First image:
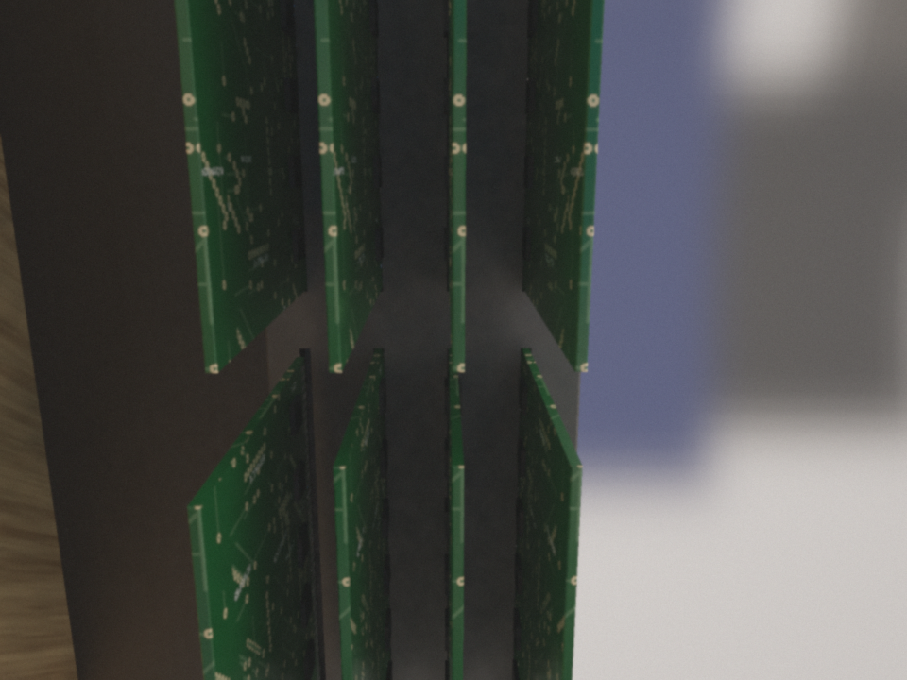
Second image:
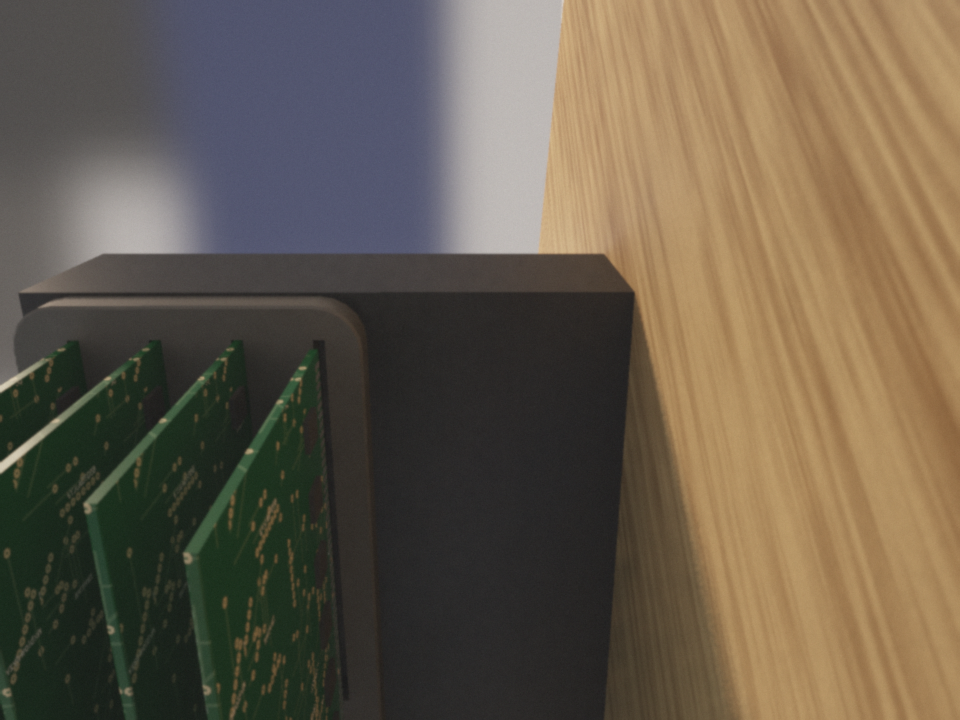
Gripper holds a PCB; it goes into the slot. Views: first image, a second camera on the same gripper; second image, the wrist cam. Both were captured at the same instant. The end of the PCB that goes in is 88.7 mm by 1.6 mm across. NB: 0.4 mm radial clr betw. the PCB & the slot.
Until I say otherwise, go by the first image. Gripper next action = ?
It's lined up and straight, so guide it straight in.
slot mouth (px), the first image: (314, 535)
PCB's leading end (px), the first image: (310, 546)
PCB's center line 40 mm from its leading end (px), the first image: (269, 667)
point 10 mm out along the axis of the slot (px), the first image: (306, 558)
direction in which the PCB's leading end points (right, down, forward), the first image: [-0.02, -0.24, 0.97]
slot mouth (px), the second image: (332, 536)
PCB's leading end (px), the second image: (328, 549)
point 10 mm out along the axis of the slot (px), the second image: (324, 563)
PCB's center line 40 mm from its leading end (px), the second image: (285, 689)
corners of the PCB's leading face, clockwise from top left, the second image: (310, 359), (319, 359), (343, 708), (336, 708)
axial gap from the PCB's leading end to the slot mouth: 5 mm
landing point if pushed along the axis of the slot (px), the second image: (332, 536)
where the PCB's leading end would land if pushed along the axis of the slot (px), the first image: (314, 535)
